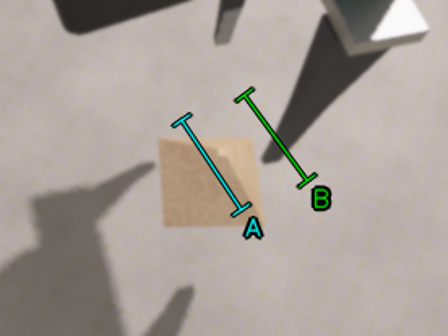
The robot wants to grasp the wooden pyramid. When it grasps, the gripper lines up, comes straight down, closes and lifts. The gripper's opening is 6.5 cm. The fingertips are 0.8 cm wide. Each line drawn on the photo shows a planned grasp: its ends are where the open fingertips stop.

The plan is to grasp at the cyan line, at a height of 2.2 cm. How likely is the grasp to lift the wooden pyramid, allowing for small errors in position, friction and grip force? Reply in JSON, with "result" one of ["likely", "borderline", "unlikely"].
{"result": "unlikely"}
